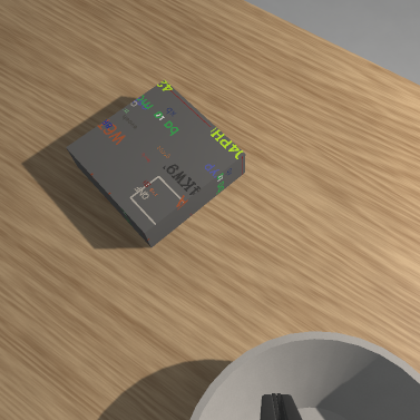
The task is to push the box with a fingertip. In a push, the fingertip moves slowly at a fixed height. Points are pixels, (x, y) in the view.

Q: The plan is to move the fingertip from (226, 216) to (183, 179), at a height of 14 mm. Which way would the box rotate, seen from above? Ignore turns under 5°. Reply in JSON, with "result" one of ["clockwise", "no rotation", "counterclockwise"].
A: {"result": "no rotation"}
